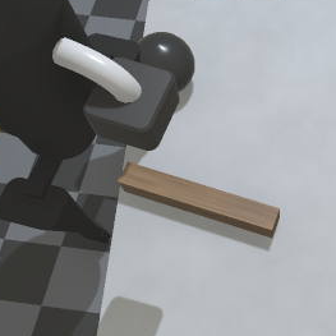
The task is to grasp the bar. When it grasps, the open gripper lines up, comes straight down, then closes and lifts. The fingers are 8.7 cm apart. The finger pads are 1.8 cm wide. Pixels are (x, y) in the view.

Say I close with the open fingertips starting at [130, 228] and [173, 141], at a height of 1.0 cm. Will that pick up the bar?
Yes
